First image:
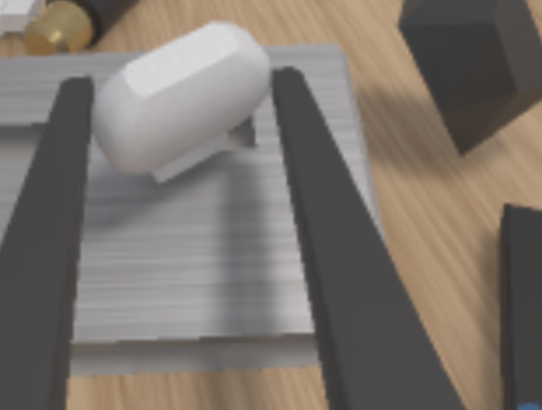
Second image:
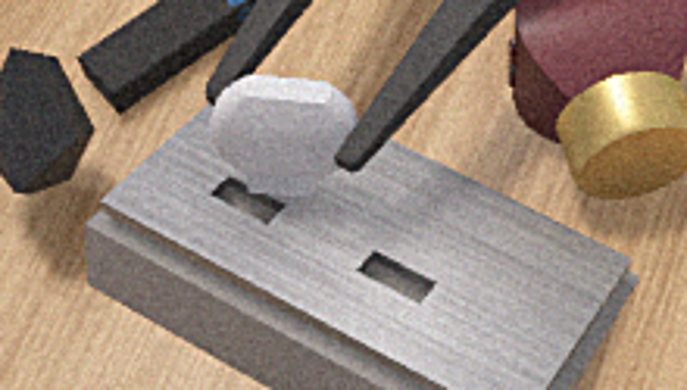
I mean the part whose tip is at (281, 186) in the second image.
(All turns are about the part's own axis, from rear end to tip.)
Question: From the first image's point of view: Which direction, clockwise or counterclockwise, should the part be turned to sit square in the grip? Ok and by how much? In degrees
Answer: Clockwise, 29 deg
